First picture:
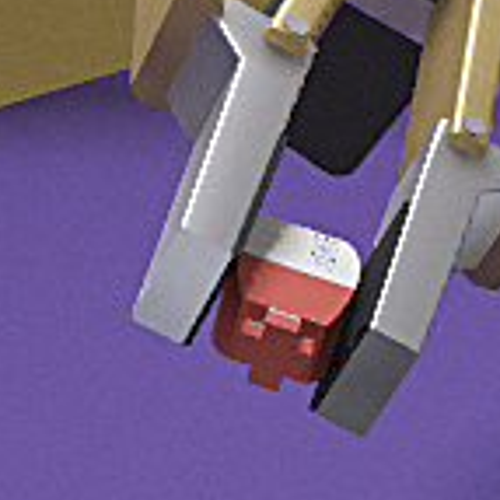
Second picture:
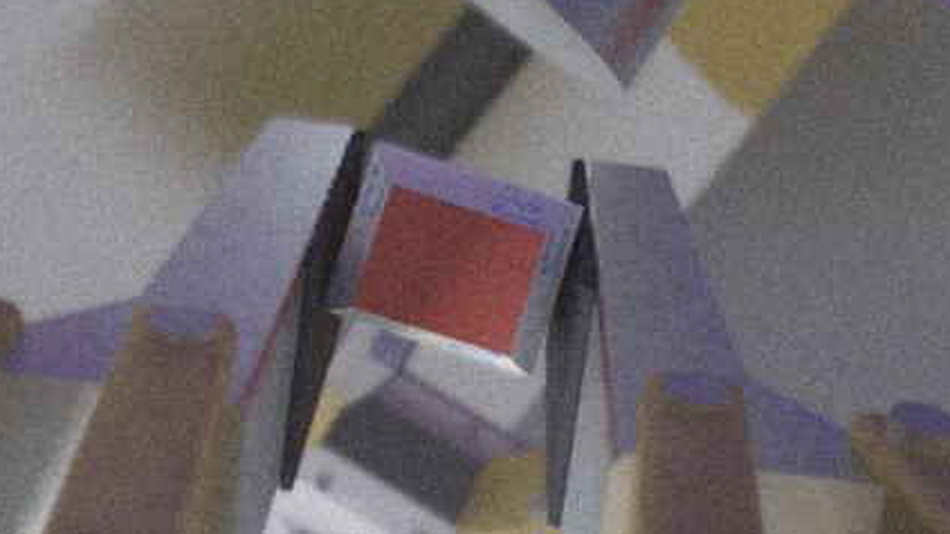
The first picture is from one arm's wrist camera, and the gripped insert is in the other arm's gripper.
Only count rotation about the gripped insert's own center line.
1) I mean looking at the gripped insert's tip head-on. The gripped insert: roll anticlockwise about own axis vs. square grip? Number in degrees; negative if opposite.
10

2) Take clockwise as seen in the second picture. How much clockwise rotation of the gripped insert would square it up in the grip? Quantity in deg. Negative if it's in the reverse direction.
-10

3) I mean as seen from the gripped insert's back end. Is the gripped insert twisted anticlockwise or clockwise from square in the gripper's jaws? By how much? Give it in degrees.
Clockwise, 10°
